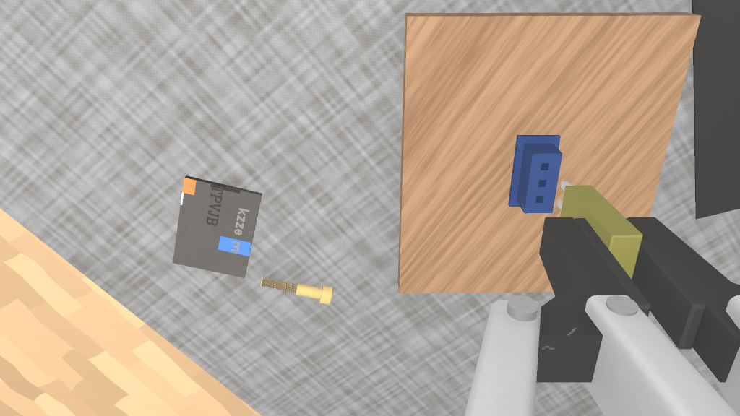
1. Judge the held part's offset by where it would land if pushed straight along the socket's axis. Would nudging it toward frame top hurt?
Yes
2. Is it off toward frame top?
Yes
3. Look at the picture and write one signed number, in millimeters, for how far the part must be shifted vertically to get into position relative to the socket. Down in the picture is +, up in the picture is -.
+3.3 mm
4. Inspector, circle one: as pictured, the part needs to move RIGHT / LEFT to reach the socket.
Right
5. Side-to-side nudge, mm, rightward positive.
1.8 mm
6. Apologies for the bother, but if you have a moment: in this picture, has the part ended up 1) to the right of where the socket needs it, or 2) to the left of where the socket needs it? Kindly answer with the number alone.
2
